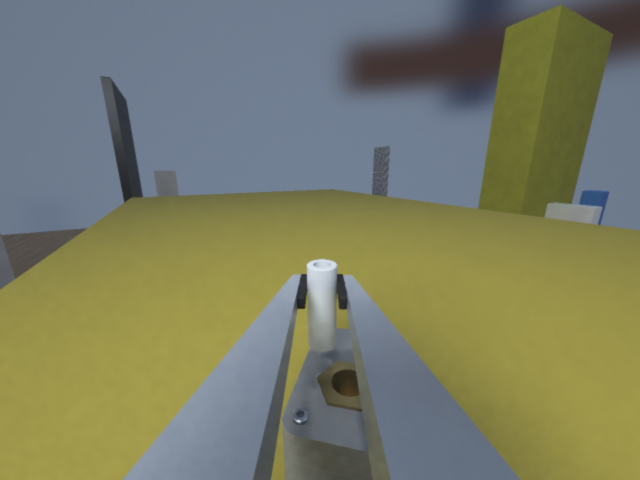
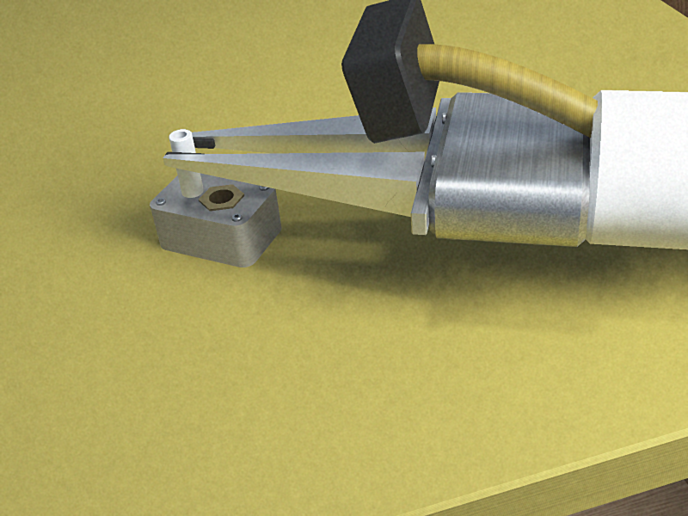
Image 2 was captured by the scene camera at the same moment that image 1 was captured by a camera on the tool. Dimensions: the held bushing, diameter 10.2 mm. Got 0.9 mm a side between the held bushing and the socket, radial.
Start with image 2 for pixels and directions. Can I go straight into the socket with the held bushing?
Not yet. Shift the held bushing 12.4 mm to the right and 4.1 mm further from the camera. Then push it straight in.

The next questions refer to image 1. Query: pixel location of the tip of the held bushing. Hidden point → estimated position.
(322, 342)

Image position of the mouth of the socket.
(348, 382)

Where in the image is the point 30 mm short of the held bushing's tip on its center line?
(322, 264)

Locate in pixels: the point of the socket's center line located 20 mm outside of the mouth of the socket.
(350, 330)

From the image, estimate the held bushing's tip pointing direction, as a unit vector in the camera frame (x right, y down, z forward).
[0.00, 0.97, 0.26]

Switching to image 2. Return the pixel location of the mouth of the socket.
(221, 196)

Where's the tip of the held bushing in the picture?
(192, 191)

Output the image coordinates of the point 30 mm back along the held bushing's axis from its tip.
(180, 135)

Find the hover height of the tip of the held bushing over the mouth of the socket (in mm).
8.4 mm

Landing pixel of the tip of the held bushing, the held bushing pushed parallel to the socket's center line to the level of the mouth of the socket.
(196, 206)

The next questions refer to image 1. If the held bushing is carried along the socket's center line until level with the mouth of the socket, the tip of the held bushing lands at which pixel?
(321, 362)

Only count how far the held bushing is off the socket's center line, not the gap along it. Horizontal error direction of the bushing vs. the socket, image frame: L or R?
L

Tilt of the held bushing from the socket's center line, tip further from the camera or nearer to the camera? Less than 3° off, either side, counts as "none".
none
